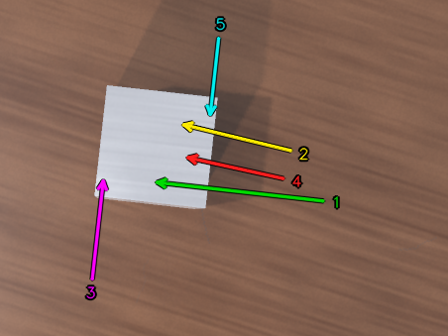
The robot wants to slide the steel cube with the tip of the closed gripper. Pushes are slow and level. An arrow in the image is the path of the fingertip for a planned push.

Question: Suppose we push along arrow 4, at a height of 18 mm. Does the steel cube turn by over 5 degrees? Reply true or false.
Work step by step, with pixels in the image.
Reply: The push goes from [283, 178] to [188, 157].
In the image, it goes mostly left.
The center of mass is at [153, 151].
The push's line passes through the center of mass.
Pushing left, through the center of mass, slides it with almost no turn.
Answer: false
